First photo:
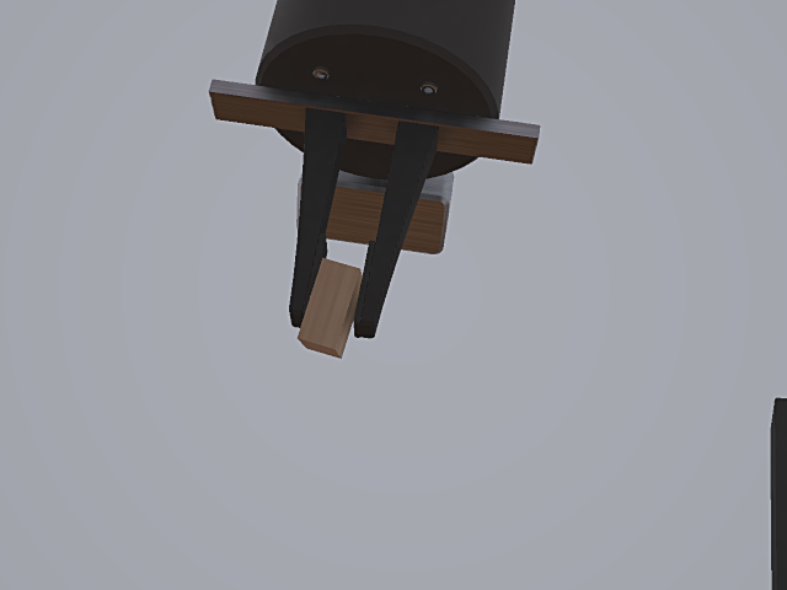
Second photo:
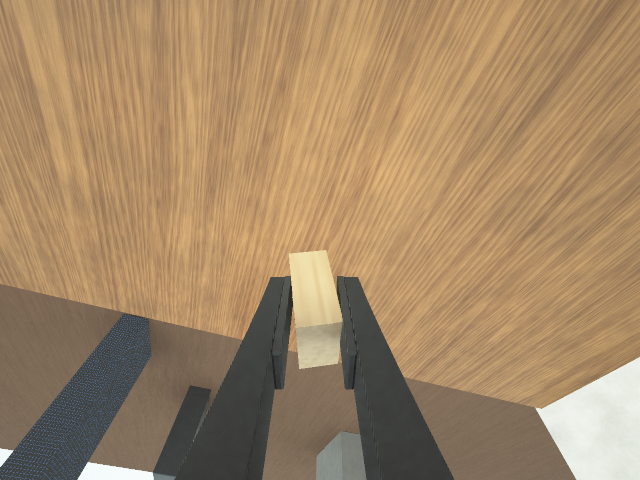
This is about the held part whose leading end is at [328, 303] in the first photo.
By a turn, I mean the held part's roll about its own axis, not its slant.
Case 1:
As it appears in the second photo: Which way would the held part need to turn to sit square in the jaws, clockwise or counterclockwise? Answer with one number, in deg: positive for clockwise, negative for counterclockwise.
+7.8
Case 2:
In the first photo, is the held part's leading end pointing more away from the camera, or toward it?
Toward
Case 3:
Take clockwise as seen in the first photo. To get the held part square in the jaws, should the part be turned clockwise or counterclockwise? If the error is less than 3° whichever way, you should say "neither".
Counterclockwise
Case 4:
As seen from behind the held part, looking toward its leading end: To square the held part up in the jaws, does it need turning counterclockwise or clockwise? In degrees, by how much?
7.8° clockwise
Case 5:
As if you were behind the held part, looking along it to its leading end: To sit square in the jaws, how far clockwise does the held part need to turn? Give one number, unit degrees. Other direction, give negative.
+7.8
